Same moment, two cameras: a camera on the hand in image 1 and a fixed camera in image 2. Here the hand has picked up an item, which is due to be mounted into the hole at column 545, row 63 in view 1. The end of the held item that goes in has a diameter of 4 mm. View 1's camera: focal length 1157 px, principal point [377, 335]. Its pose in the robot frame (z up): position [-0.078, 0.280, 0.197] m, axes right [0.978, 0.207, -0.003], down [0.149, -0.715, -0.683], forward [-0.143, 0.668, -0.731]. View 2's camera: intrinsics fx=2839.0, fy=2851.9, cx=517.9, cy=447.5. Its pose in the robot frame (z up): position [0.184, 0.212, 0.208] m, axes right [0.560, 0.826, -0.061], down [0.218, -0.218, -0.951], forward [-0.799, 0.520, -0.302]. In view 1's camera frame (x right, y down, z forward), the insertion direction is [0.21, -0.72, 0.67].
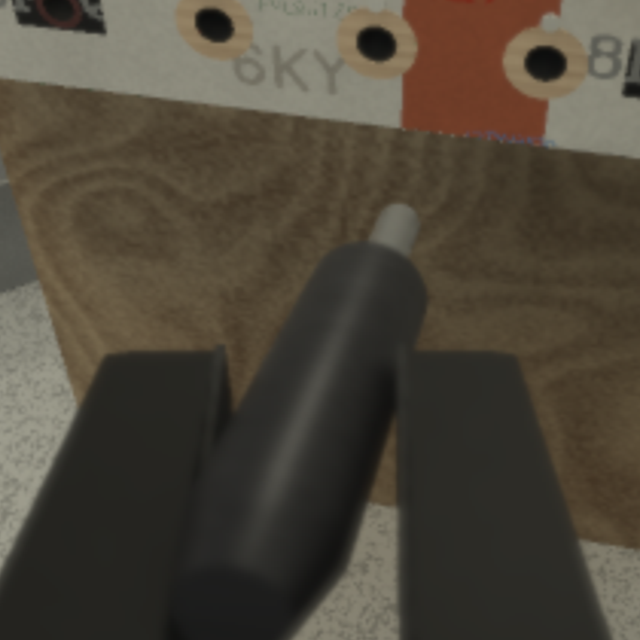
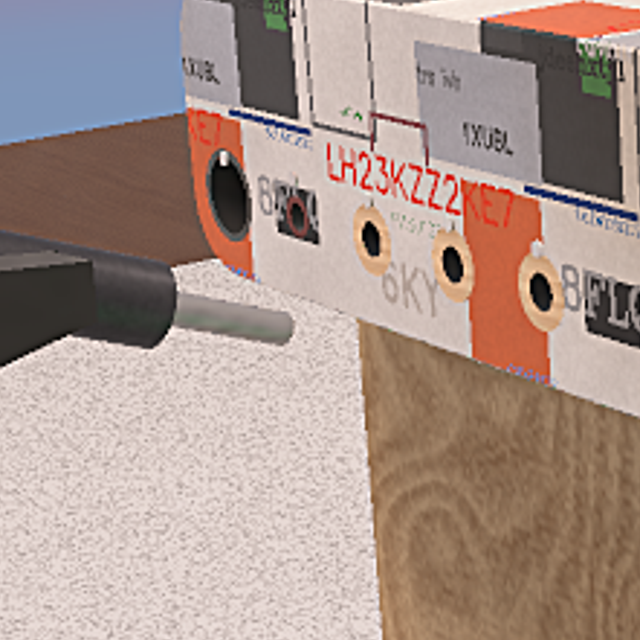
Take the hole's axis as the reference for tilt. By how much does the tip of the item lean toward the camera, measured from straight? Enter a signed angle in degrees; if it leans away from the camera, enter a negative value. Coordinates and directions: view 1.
-20.7°
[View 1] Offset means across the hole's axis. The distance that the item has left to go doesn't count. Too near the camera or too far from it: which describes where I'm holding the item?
Too far from it.
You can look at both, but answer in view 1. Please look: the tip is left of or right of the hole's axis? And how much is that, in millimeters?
Left, 11 mm
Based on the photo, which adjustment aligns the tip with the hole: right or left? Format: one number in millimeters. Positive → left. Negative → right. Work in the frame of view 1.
-11
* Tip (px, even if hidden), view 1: [400, 221]
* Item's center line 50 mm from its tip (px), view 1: [271, 522]
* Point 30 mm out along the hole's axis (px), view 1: [509, 243]
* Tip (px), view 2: [287, 329]
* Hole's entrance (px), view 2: [541, 292]
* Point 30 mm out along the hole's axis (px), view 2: [319, 343]
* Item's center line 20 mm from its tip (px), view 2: [137, 302]
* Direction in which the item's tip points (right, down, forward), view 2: [0.78, 0.13, 0.62]
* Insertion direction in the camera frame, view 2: [0.83, -0.22, 0.52]
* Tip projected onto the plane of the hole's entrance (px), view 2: [490, 283]
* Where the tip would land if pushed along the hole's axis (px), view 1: [448, 59]
